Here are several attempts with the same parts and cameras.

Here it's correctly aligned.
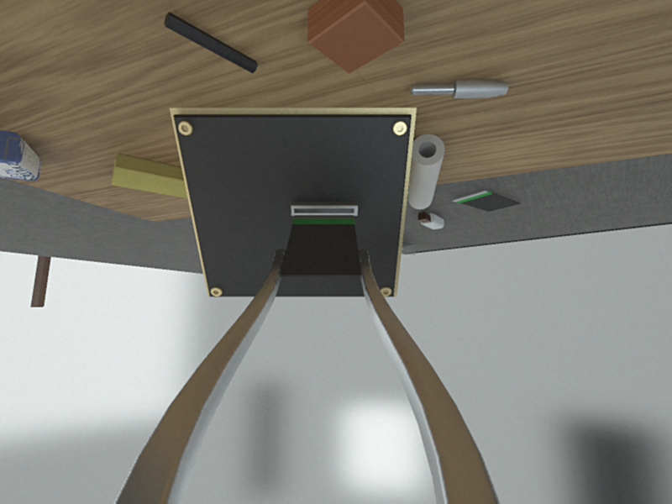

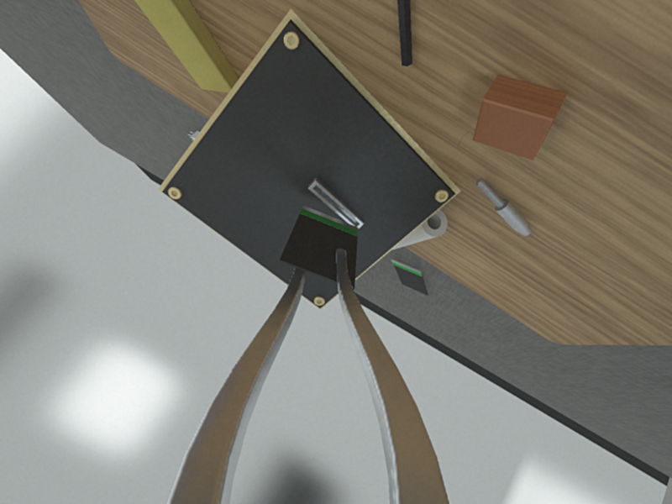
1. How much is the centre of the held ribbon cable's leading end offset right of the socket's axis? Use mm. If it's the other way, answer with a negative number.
-3

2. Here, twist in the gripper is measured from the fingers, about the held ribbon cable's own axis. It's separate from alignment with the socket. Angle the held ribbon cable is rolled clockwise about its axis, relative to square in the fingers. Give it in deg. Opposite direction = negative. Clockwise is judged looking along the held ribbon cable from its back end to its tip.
22

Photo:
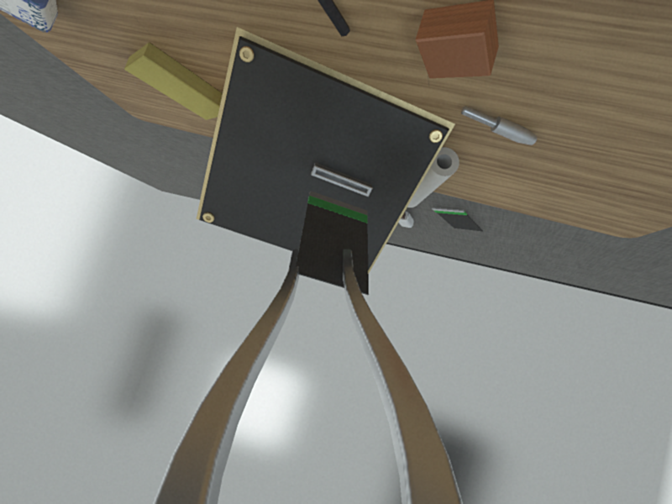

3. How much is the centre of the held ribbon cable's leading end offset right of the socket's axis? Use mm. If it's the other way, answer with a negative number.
-1

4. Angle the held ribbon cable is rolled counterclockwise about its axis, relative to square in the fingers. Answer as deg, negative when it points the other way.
-20
